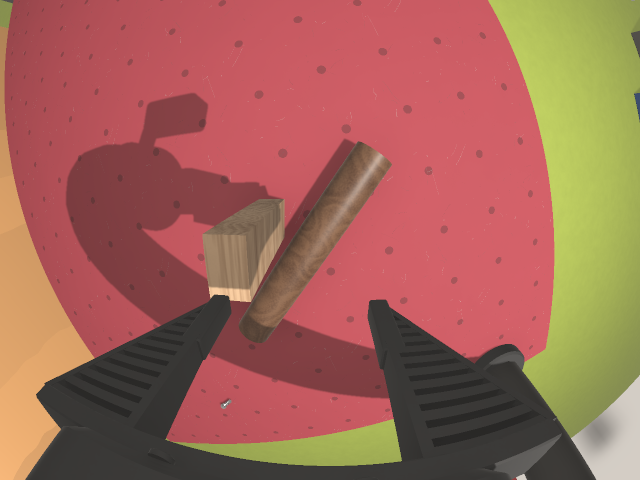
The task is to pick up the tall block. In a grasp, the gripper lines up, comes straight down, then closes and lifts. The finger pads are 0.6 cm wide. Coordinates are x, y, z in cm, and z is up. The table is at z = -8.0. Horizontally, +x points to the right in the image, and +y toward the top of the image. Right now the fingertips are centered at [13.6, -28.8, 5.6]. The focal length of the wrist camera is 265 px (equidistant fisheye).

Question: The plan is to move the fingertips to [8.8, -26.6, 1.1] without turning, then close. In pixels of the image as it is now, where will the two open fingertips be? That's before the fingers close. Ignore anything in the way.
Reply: [177, 228] and [268, 229]

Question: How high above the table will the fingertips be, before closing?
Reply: 9.1 cm

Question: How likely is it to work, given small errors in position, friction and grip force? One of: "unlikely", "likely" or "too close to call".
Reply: likely
